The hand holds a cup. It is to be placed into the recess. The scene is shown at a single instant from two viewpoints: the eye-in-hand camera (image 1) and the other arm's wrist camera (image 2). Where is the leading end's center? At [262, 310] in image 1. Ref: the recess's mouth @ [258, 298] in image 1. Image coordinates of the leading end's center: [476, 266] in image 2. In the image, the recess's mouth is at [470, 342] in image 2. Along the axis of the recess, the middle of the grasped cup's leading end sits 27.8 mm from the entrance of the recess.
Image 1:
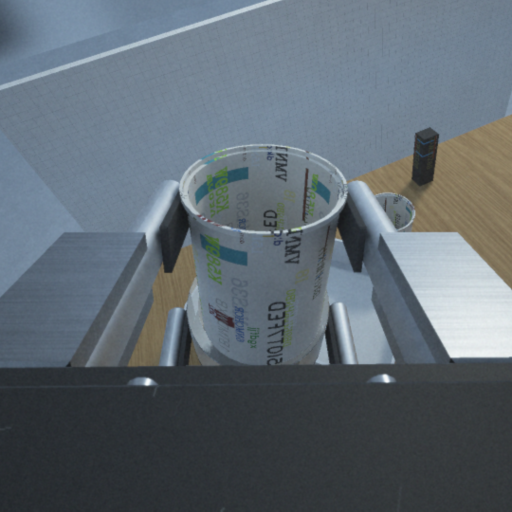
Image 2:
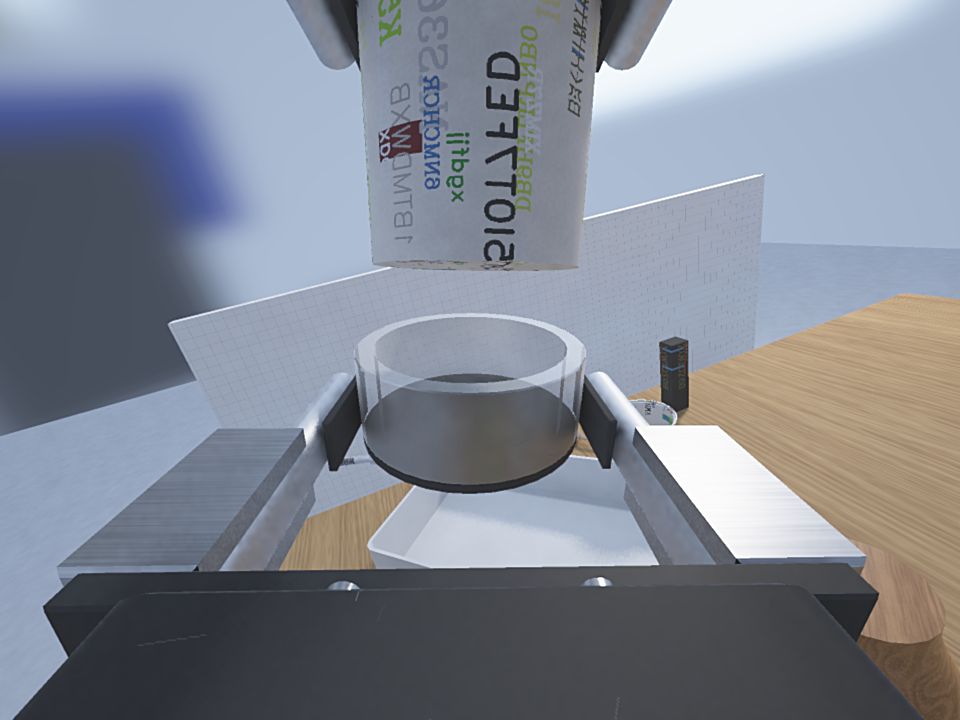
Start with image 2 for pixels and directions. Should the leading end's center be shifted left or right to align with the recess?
left

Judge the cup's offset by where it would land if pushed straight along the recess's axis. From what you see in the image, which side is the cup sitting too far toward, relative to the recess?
The right

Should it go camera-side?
No.

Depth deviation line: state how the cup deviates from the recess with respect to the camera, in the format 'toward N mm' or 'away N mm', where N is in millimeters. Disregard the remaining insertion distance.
toward 21.5 mm

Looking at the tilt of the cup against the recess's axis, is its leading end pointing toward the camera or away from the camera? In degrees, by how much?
toward, 11°

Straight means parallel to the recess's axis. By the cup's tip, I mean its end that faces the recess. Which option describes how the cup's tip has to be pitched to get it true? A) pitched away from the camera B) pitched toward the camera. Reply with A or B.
A
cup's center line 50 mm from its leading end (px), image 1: [263, 216]
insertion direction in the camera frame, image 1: [-0.03, 0.75, 0.66]
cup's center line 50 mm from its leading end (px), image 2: [478, 42]
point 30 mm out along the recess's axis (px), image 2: [470, 248]
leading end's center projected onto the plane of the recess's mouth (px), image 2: [475, 368]
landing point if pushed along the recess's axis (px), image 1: [262, 339]

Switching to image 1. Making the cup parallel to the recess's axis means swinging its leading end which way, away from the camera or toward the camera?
away

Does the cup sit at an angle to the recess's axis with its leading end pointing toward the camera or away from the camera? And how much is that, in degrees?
toward, 11°
